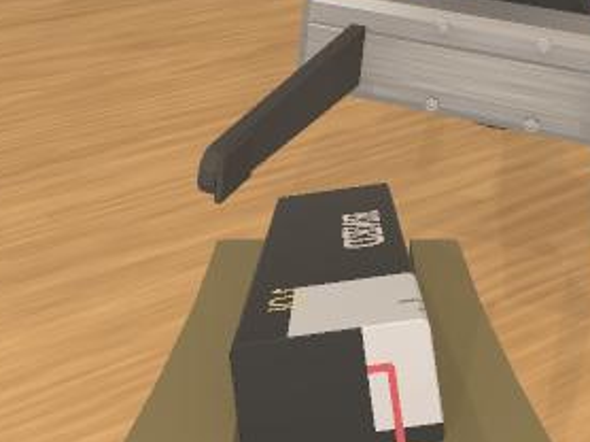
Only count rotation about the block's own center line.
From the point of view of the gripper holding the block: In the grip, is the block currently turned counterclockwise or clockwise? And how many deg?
8° counterclockwise
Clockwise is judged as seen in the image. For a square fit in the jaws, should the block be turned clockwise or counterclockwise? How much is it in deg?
8° clockwise
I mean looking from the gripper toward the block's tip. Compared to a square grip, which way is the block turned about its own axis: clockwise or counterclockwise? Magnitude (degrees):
8° counterclockwise
